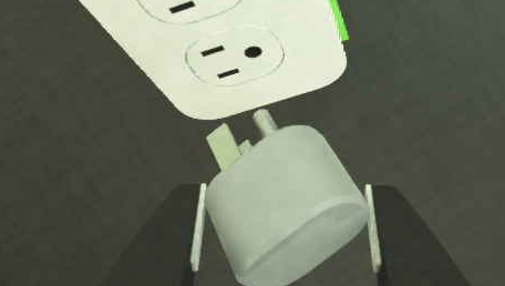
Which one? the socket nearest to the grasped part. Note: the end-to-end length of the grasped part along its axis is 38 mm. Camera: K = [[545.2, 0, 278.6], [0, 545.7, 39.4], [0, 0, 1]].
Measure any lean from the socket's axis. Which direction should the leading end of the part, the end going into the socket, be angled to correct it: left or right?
right

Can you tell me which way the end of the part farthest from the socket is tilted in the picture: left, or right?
Right

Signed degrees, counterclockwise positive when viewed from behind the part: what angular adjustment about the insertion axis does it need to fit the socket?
-10

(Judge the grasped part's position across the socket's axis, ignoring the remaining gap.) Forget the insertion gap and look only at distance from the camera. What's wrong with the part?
Too close to the camera.

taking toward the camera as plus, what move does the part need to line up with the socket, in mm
-4 mm

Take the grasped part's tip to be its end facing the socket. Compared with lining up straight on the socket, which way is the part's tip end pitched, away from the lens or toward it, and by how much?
Away from the lens, 5°

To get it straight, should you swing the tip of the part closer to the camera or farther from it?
closer
